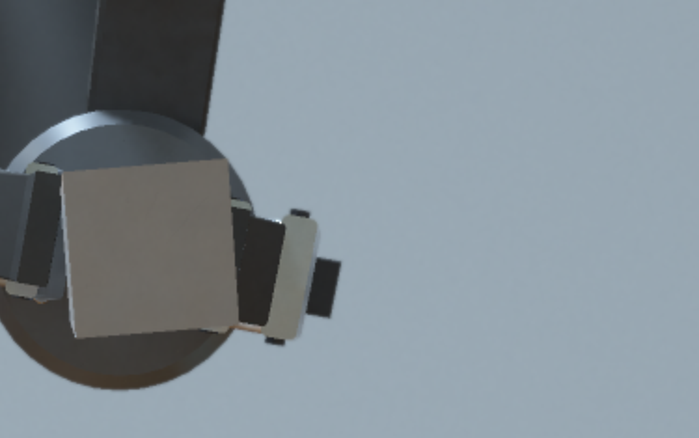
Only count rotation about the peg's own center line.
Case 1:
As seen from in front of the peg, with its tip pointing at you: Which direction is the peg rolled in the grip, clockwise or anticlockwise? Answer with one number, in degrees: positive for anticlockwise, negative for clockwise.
15
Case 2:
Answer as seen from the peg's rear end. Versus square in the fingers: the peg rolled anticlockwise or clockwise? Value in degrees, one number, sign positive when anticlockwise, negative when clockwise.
-15
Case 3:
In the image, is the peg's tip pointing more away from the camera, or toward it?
Toward
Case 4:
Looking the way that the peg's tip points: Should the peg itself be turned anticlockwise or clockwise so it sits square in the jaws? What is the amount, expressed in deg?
15° anticlockwise
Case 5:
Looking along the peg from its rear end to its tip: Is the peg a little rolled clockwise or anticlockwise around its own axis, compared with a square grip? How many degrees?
15° clockwise
